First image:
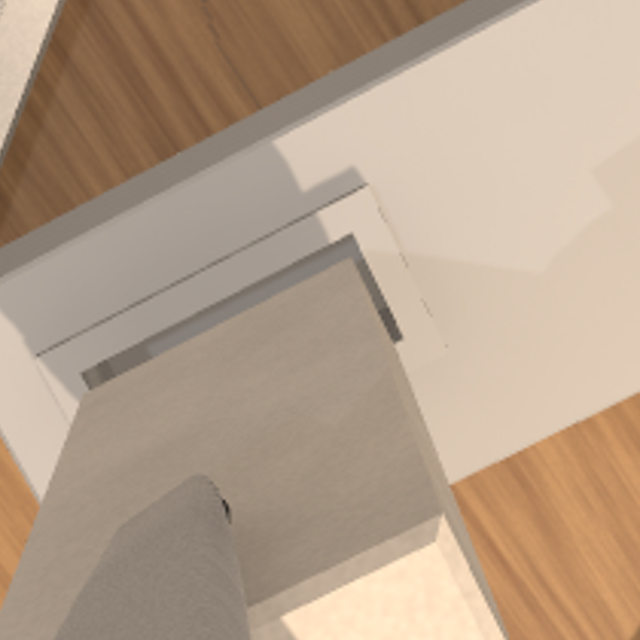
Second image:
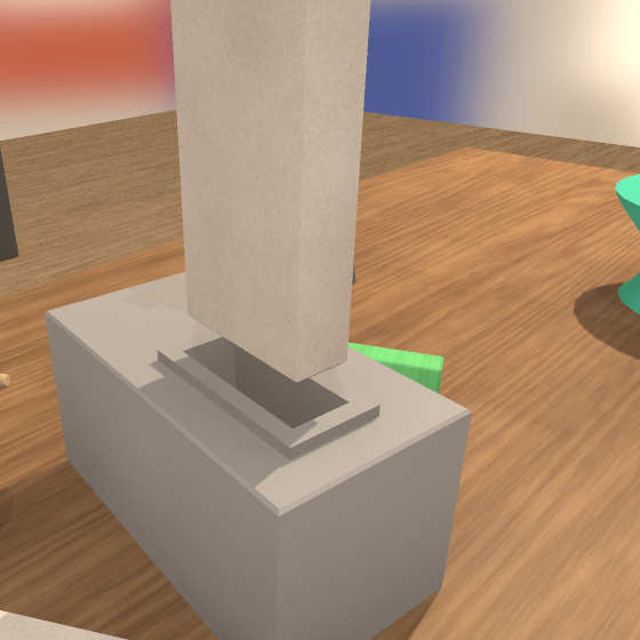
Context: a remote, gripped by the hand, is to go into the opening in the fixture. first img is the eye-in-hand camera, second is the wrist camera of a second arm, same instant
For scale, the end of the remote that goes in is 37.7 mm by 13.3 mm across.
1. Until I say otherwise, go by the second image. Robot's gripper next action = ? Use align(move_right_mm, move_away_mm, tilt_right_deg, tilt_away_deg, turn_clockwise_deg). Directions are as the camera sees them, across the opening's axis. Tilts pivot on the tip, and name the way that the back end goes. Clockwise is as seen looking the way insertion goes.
align(-0.3, 0.1, 0, 0, 0)
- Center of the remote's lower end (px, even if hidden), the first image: (239, 371)
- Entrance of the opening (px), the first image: (241, 355)
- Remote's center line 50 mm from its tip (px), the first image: (238, 465)
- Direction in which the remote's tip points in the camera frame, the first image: [0.00, -0.32, 0.95]
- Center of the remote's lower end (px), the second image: (261, 340)
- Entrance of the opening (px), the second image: (260, 374)
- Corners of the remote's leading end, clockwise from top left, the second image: (195, 319), (233, 306), (338, 365), (296, 383)
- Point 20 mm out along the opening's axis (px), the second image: (260, 292)
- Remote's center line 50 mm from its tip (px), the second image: (261, 98)
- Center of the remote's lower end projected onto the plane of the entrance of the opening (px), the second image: (261, 375)
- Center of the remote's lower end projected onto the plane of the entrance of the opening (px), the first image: (239, 358)
